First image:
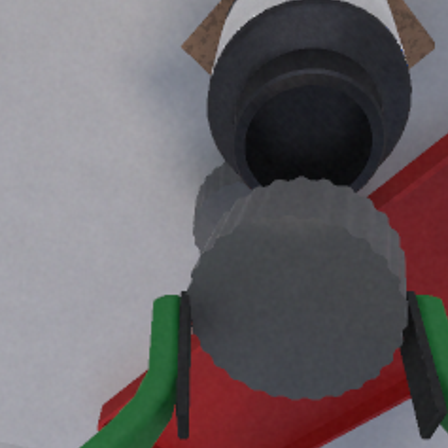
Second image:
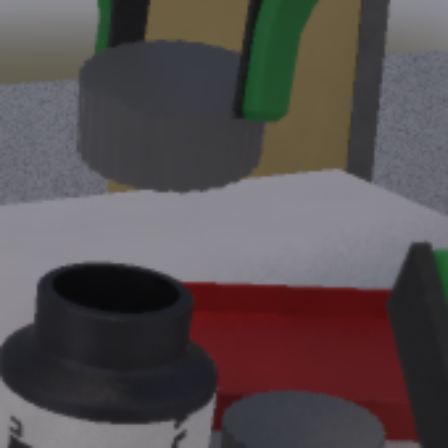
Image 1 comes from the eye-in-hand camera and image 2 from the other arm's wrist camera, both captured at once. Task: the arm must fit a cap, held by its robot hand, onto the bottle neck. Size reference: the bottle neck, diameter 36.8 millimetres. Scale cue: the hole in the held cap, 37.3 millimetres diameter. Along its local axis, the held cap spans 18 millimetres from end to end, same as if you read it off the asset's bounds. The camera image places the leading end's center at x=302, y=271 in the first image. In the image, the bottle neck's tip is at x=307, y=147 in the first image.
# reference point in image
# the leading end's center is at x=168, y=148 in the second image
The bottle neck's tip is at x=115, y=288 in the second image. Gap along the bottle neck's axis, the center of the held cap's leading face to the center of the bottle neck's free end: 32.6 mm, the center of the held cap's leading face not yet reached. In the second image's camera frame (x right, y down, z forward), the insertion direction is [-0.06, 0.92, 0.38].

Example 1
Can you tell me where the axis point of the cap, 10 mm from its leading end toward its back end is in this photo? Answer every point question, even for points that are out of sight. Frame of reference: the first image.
x=297, y=295
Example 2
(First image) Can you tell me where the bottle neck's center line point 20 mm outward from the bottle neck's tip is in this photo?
x=308, y=194
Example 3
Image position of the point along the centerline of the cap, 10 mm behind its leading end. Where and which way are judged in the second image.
x=171, y=108
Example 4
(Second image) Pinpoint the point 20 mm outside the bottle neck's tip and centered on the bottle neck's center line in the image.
x=124, y=206
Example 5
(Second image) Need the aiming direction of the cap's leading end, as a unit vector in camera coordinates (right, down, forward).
[0.00, 0.82, 0.57]
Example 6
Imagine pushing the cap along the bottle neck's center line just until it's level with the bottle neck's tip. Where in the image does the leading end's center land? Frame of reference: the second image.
x=152, y=281
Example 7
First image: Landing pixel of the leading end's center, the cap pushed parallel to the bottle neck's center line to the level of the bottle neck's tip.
x=302, y=188
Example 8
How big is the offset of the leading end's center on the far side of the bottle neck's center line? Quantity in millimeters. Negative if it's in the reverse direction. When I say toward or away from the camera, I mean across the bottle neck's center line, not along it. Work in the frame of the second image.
7
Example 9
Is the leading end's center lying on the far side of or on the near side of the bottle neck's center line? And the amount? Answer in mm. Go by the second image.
far side, 7 mm
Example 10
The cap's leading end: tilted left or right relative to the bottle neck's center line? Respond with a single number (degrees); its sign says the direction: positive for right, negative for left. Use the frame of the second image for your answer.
2
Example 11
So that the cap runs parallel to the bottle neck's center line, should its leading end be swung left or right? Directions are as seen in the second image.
left
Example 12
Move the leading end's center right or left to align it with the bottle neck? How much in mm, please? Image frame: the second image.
left, 8 mm
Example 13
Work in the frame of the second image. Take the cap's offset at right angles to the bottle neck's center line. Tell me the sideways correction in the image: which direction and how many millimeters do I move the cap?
Left, 8 mm
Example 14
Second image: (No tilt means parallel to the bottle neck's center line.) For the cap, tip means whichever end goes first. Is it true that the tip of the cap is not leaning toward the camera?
Yes
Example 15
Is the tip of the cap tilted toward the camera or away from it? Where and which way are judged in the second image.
away
